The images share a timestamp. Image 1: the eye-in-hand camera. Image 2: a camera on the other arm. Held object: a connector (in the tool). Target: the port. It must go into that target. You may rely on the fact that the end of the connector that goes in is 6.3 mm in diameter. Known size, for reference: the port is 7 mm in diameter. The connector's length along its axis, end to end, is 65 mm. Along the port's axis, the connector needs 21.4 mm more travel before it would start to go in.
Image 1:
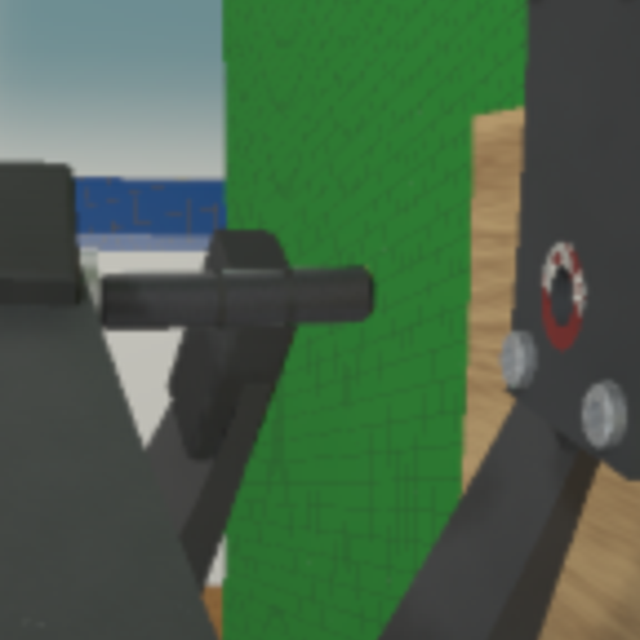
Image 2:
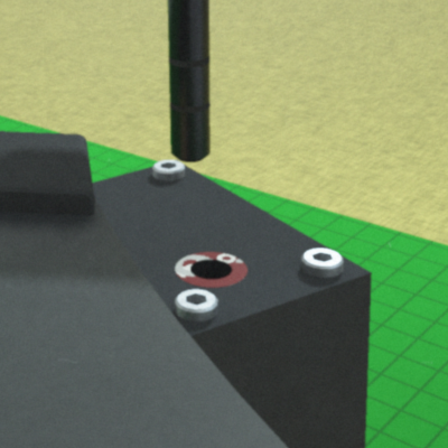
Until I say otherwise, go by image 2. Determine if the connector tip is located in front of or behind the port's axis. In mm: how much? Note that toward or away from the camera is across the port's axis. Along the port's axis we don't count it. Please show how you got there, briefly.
Image 2: leading end at (190, 156), port at (211, 269)
Image 1: leading end at (370, 293), port at (561, 296)
Let g be the gap along the axis, d the offset away from image 2's camera, and s the offset to the right in image 2
s ≈ -2.9 mm
In image 2 it looks 17.9 mm out along the axis: 0.87 g + 0.49 d = 17.9
In image 1 it looks 20.9 mm out along the axis: 0.92 g - 0.28 d - 0.28 s = 20.9
Solving: g = 21.4 mm, d = -1.5 mm
Final answer: In front, 1.5 mm
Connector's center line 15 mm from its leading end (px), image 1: (235, 298)
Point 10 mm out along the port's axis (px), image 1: (478, 299)
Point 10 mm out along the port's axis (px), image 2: (209, 216)
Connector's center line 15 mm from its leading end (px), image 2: (189, 69)
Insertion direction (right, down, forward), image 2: [0.08, 0.95, 0.31]
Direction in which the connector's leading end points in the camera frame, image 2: [0.07, 0.94, 0.35]
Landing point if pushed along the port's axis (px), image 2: (193, 273)
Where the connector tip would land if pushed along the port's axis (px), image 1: (550, 288)

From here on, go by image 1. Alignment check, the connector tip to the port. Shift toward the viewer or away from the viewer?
Toward
